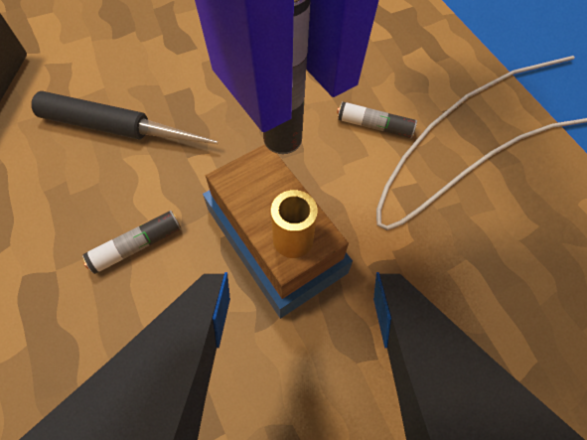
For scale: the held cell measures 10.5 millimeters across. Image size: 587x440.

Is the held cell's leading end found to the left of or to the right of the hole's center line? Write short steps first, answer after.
Tip at (282, 139), hole at (294, 209)
Gap along the axis ≈ 40.3 mm
Pushed straight in, it lands at (283, 210)
Its miss has a component of 11.1 px left
Scale that way ≈ 2.81 px/mm
Offset = 11.1 / 2.81 = 4.0 mm
Answer: left
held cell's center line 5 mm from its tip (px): (282, 127)
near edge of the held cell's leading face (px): (282, 154)
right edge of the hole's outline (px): (310, 210)
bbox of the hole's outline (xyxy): [278, 196, 310, 224]
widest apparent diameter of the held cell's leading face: 37 px
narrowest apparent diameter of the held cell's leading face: 29 px
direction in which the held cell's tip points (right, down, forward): [-0.04, 0.48, 0.88]
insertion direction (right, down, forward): [-0.04, 0.48, 0.88]
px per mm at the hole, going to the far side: 2.5
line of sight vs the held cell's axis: 38°
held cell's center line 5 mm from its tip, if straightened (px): (282, 127)
